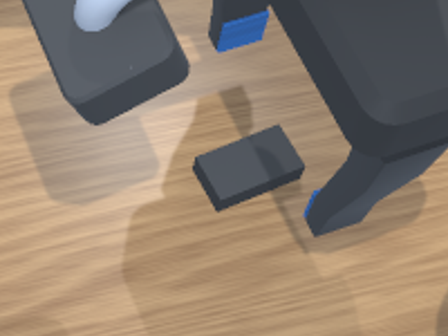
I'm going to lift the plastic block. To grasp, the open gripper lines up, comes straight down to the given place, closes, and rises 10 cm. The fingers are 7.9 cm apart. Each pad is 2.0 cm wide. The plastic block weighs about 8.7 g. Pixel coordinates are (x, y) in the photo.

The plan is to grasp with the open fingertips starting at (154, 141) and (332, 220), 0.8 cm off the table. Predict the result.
It's held firmly, and lifts cleanly.
